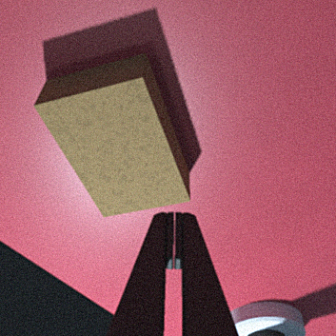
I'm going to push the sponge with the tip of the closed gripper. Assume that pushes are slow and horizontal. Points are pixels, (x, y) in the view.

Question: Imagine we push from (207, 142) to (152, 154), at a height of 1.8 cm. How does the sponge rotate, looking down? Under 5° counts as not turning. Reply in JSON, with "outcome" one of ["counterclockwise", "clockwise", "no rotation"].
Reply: {"outcome": "clockwise"}
